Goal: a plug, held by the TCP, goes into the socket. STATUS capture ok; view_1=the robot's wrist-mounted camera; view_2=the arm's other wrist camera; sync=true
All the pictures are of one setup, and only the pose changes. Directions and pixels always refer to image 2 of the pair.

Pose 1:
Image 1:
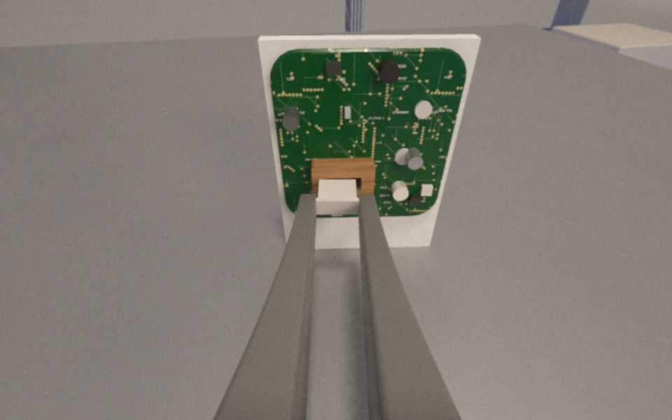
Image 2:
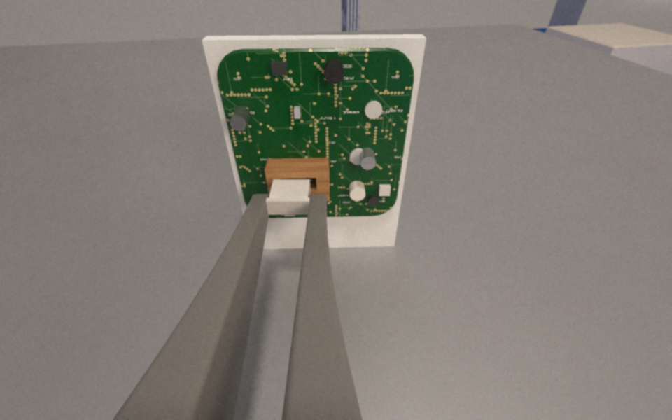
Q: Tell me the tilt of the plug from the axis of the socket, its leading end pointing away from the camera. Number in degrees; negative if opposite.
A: -3
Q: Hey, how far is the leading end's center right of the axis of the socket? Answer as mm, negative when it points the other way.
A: -2.5
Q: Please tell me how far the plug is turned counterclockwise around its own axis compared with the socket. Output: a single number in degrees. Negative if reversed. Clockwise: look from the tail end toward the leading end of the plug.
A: 0
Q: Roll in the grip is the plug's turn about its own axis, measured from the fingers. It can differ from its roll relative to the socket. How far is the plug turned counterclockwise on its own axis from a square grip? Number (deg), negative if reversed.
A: 0
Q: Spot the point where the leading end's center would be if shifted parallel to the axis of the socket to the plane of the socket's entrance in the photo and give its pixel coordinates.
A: (292, 184)
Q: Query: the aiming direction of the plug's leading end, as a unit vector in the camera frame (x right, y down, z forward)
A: [0.00, -0.67, 0.74]

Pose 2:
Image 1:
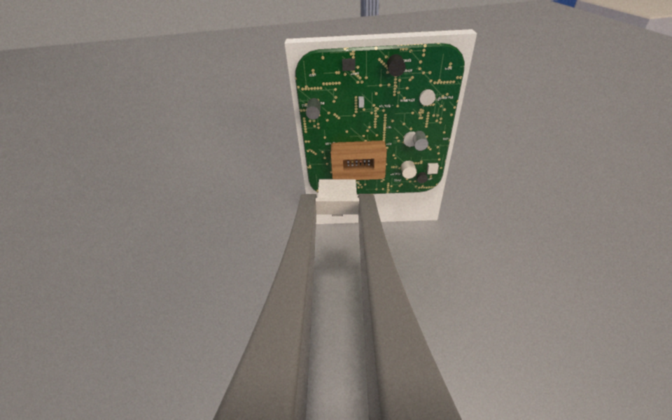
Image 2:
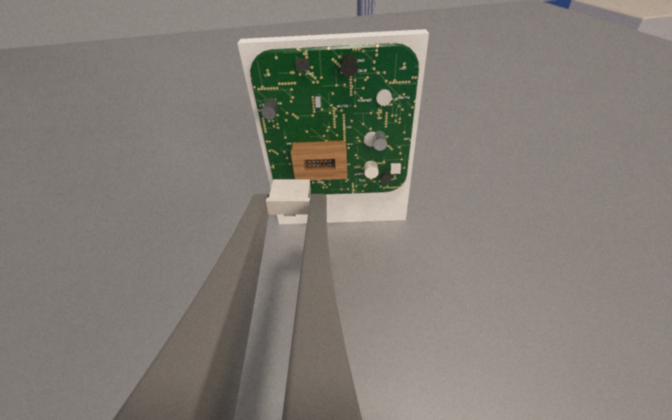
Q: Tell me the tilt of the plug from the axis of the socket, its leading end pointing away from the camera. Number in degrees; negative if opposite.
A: 0
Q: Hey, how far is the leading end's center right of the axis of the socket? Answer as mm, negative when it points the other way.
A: -11.2
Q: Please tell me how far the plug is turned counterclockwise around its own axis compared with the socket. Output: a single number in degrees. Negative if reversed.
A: -3
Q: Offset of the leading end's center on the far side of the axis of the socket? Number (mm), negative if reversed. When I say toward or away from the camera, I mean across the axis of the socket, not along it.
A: -4.5
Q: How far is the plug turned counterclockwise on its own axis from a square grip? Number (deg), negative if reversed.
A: 0
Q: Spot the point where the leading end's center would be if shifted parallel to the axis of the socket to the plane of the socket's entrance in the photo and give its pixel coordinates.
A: (297, 154)
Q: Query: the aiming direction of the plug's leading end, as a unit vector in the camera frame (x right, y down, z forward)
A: [0.00, -0.67, 0.74]

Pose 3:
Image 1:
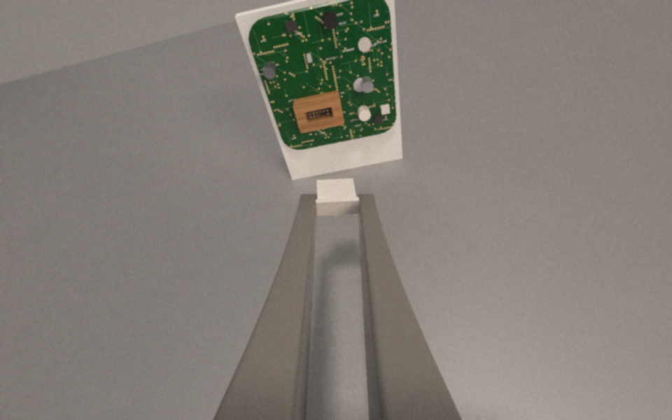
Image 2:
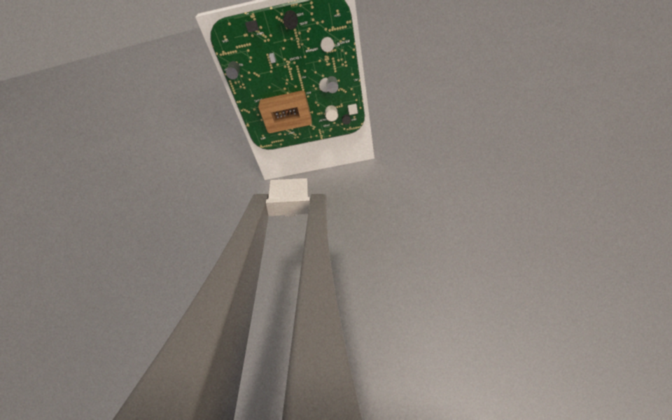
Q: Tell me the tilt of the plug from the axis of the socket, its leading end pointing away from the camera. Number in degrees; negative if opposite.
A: 0
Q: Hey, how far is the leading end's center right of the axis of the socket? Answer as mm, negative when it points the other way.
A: 3.5
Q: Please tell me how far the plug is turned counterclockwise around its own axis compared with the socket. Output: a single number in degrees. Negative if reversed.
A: -10
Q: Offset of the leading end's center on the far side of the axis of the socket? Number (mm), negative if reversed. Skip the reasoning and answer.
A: -2.4
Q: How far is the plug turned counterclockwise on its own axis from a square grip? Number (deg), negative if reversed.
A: 0
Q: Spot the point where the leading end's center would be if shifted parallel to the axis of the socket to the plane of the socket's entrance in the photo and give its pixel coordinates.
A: (292, 111)
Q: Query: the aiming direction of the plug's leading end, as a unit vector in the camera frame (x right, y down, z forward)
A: [-0.08, -0.69, 0.72]
